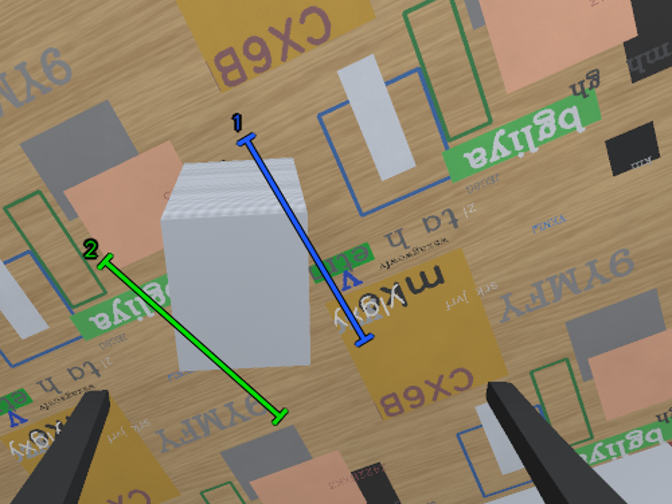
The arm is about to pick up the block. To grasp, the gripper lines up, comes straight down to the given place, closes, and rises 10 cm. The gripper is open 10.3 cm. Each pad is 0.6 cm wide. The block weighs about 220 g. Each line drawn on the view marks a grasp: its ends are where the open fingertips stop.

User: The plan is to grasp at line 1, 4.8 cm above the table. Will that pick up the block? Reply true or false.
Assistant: false
